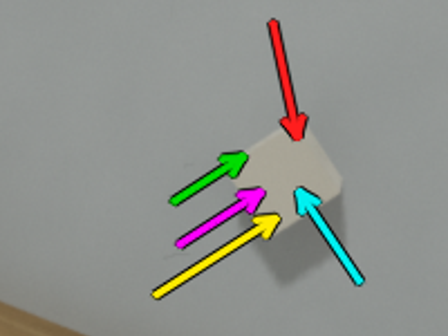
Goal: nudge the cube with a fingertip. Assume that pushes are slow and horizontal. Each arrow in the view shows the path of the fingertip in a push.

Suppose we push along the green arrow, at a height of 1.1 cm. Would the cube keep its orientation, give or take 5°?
No.

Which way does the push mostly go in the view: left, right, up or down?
right

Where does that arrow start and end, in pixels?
From [173, 201] to [242, 156]
